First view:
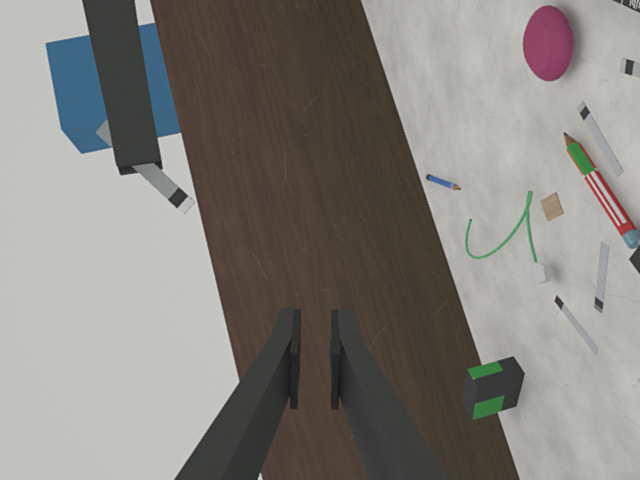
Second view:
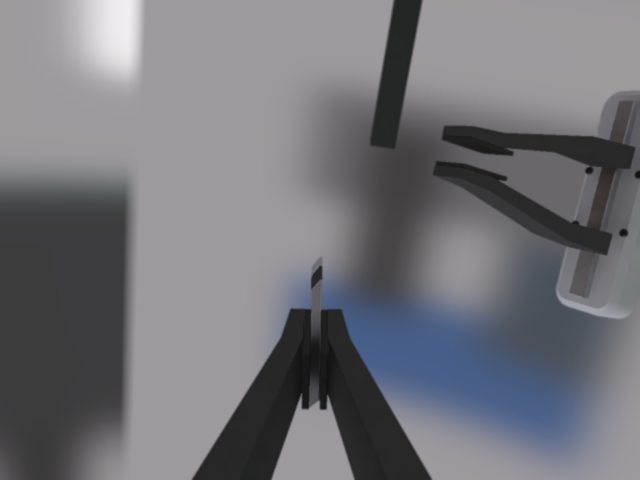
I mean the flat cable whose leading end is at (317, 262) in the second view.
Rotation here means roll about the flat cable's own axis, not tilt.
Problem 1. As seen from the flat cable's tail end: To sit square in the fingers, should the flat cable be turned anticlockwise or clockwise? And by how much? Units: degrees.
24° anticlockwise

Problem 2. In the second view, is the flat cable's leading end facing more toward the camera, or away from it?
Away

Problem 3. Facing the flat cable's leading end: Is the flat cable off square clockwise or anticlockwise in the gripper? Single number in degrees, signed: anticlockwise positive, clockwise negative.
24
